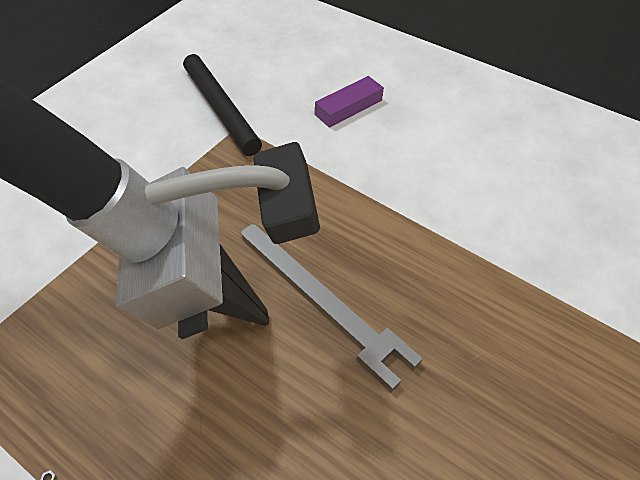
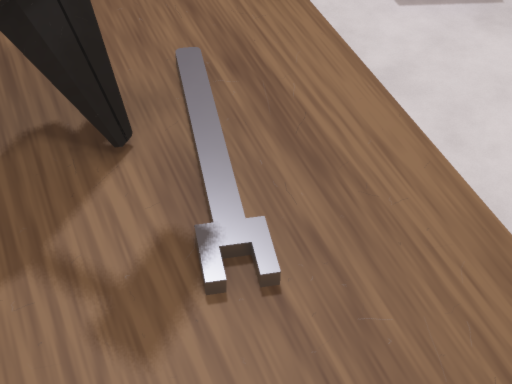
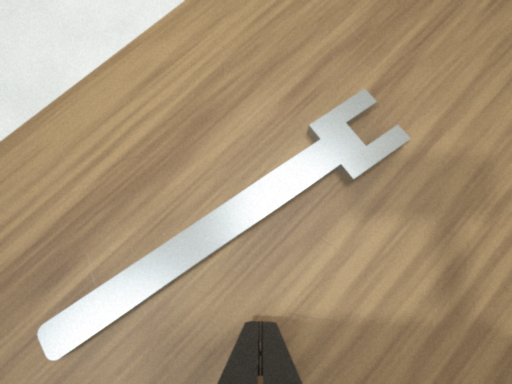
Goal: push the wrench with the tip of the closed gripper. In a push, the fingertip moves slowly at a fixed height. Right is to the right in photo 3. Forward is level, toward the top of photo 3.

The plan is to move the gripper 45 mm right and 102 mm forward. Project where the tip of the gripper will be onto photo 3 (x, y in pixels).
[336, 137]

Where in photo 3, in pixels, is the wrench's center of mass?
[247, 210]

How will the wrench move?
It slides, and turns counterclockwise by about 10° (seen from above).

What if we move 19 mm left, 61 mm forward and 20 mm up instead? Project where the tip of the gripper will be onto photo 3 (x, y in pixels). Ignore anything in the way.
[222, 196]
